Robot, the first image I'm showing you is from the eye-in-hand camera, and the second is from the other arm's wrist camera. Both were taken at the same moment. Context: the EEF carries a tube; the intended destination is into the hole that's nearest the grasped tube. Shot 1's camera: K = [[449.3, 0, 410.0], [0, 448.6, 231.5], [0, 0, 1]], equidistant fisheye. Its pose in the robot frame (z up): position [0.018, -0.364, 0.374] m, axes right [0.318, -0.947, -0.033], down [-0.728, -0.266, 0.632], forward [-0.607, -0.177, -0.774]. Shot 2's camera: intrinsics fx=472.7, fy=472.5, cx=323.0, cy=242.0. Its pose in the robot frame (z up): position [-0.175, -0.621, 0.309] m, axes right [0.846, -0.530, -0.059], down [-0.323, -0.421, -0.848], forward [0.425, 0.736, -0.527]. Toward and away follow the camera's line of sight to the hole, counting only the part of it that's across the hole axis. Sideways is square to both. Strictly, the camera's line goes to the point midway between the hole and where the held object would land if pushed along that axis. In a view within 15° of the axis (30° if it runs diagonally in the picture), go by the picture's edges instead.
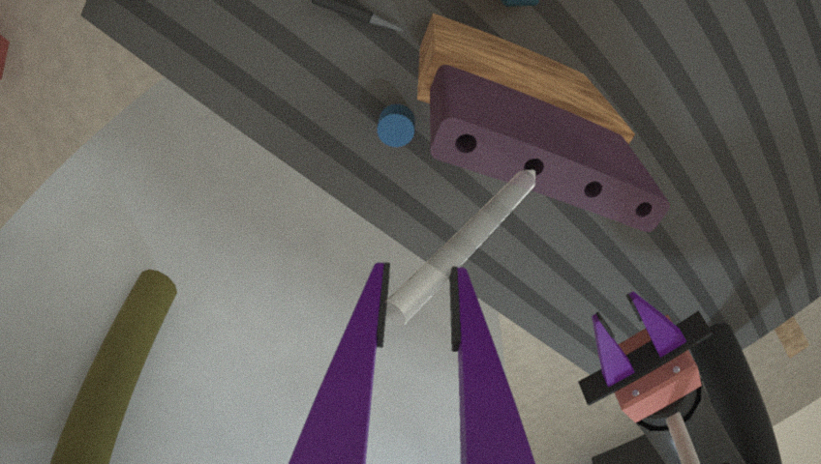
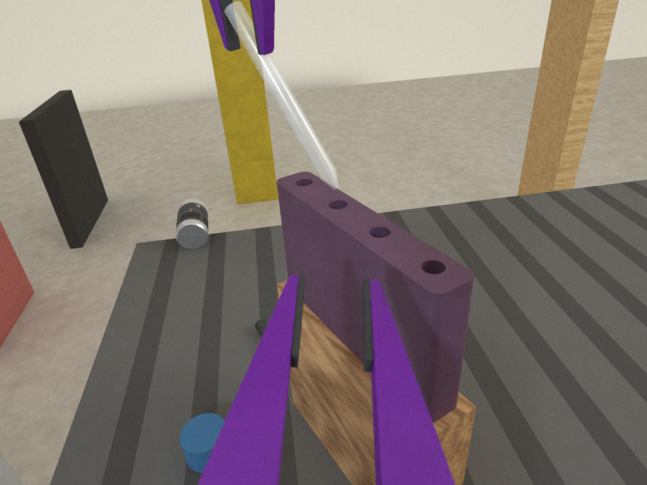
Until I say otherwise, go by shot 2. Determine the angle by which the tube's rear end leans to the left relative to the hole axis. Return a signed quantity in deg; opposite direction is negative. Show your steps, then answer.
Tip at (336, 189)
50 mm back along its center line: (284, 98)
If it were straight, that would be at (331, 85)
The difference has a component of 49.4 px to the left
At about 2.18 px/mm, that's 49.4 / 2.18 = 22.7 mm
Its rear end leans asin(22.7 / 50) = 27° that way, so its tip points to the right
So: +27
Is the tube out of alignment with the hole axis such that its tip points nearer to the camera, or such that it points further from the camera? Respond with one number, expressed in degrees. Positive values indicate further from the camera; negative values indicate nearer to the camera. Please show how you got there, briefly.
If it were straight, the tube would be seen about 65° from end-on
It's seen about 88° from end-on
Its rear end leans 88 - 65 = 23° further from the camera, so its tip points nearer to the camera
So: -23
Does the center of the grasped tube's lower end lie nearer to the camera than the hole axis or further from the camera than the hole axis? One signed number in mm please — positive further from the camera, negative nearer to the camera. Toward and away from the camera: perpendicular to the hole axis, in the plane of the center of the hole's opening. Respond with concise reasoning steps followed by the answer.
Shot 2: tip at (336, 189), hole at (338, 204)
Shot 1: tip at (533, 172), hole at (533, 167)
Let g be the gap along the axis, d the offset away from shot 2's camera, and s the offset to the right in shot 2
s ≈ -0.4 mm
In shot 2 it looks 7.7 mm out along the axis: 0.89 g + 0.46 d = 7.7
In shot 1 it looks 1.9 mm out along the axis: 0.55 g - 0.81 d - 0.19 s = 1.9
Solving: g = 7.3 mm, d = 2.7 mm
So: +2.7
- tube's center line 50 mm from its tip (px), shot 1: (476, 230)
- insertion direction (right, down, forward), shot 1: [0.03, -0.63, 0.77]
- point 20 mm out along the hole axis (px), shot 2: (336, 167)
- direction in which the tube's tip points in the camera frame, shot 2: [0.50, 0.86, 0.12]
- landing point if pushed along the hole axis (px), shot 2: (337, 202)
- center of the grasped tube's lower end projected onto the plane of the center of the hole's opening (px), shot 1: (530, 163)
